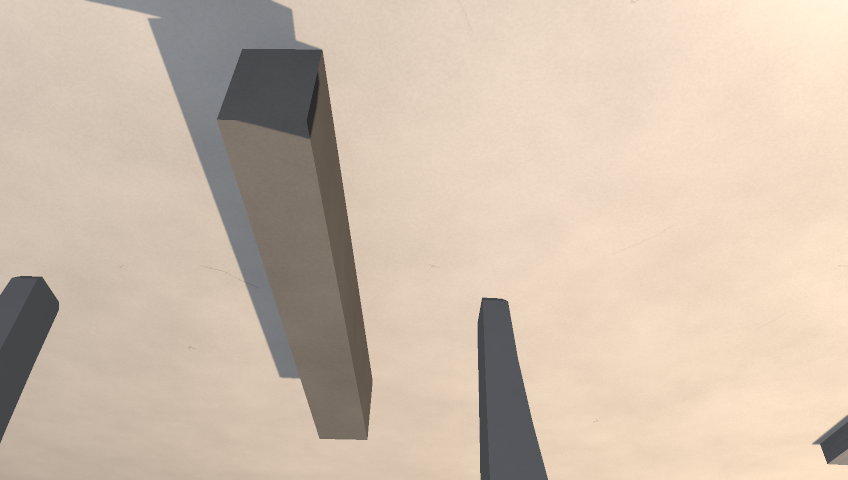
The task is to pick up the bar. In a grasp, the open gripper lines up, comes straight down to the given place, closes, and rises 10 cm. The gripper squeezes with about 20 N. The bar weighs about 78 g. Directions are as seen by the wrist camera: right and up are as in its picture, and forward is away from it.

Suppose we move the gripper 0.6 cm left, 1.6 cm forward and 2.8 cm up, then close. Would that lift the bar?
No

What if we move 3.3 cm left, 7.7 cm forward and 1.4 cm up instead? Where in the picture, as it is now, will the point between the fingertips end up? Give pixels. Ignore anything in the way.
(219, 233)

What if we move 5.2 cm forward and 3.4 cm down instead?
(311, 408)
